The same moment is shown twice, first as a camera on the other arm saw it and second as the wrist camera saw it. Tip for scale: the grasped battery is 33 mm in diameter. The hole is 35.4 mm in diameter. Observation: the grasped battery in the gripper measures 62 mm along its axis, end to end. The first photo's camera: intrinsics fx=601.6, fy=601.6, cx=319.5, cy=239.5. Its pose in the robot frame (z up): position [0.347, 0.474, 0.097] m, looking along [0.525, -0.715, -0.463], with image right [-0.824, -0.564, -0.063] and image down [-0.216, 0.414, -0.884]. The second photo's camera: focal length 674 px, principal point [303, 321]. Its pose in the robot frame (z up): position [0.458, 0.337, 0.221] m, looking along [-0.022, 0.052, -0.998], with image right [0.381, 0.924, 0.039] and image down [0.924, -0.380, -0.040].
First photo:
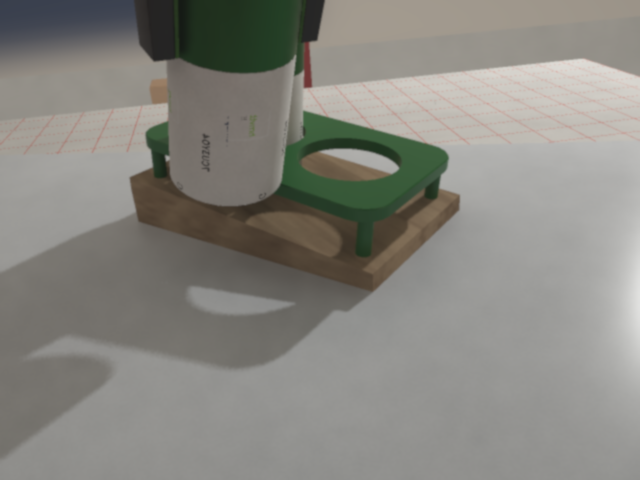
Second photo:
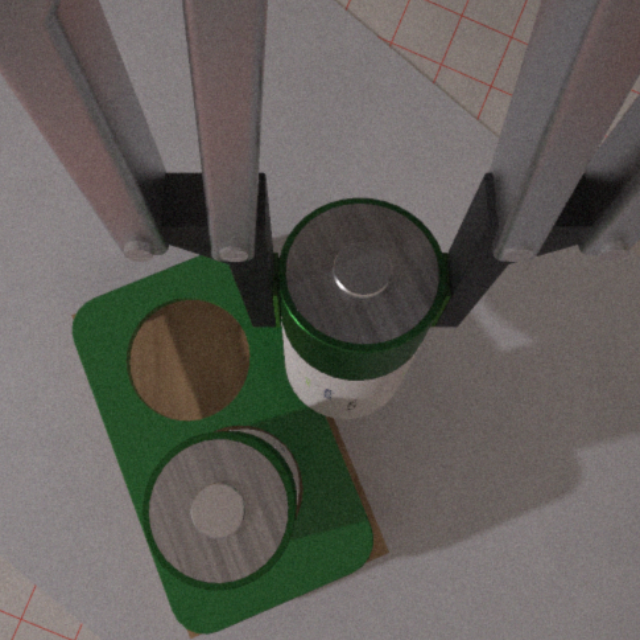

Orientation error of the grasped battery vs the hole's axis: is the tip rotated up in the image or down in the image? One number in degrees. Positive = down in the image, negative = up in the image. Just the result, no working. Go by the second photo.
11

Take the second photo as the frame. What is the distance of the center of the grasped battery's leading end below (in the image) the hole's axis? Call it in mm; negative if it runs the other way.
1

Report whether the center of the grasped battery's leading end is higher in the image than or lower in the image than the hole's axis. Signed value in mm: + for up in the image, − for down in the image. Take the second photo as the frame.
-1

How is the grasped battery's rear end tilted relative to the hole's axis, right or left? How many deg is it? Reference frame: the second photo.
0 degrees
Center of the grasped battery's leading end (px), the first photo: [226, 172]
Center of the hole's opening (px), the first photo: [349, 157]
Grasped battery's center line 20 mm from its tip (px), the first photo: [229, 113]
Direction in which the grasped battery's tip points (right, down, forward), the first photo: [-0.14, 0.75, 0.65]
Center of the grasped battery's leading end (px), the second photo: [344, 360]
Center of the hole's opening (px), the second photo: [188, 358]
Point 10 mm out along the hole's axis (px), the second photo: [181, 354]
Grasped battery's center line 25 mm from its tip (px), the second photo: [350, 331]
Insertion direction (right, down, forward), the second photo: [0.01, 0.15, 0.99]
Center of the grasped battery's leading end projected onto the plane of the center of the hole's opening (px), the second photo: [343, 362]
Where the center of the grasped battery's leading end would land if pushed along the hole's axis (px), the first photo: [227, 185]
